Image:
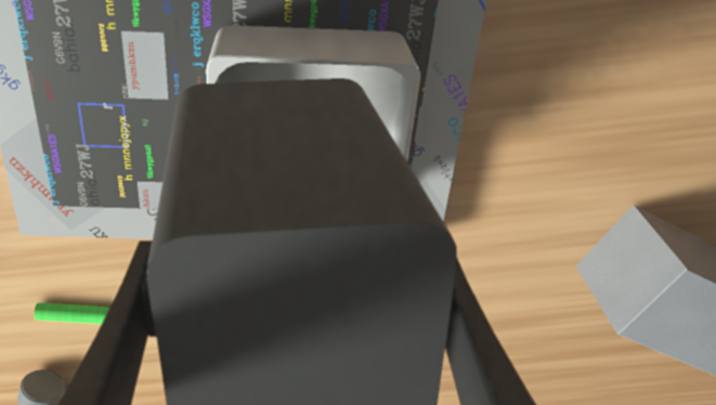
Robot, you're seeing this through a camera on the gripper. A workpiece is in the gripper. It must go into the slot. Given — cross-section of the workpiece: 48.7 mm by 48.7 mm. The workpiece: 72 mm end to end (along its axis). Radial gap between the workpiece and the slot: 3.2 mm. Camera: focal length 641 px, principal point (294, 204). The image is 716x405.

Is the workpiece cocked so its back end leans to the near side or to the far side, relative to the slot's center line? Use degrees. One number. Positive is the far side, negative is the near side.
-4
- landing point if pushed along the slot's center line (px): (275, 144)
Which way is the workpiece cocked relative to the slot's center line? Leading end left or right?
left
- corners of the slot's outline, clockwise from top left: (211, 60), (417, 67), (391, 235), (216, 230)
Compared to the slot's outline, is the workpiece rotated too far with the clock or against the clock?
against
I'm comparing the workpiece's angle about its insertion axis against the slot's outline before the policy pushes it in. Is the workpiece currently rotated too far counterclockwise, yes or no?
Yes.
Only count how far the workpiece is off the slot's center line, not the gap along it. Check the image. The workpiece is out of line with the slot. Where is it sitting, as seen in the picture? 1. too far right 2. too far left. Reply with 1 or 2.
2
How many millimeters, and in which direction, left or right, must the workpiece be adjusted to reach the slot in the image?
10 mm, right
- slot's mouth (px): (309, 155)
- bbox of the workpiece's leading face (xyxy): [173, 76, 368, 251]
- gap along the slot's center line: 14 mm
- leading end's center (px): (274, 168)
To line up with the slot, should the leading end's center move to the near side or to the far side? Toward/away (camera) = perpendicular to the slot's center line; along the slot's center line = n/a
far side
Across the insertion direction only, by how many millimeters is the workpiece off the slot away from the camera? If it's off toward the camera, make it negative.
-4 mm
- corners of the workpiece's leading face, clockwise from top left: (173, 84), (368, 76), (360, 240), (190, 251)
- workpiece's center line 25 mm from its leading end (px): (282, 214)
